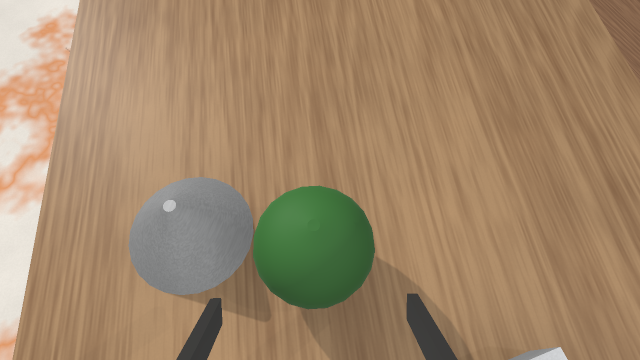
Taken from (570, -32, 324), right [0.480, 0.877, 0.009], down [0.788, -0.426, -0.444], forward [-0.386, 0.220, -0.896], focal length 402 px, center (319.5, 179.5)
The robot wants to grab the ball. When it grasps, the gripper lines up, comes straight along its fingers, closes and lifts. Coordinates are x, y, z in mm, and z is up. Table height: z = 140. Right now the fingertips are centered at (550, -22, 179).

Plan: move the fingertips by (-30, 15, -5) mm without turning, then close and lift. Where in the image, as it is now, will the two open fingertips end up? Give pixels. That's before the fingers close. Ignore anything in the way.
(232, 222) and (393, 219)

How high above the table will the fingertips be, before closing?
34 mm

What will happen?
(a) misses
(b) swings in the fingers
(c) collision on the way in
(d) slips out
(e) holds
e

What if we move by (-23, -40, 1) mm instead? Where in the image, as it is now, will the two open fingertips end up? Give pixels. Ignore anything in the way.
(87, 305) and (272, 301)

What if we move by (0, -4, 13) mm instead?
(201, 308) and (403, 303)

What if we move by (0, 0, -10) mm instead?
(228, 314) and (400, 309)
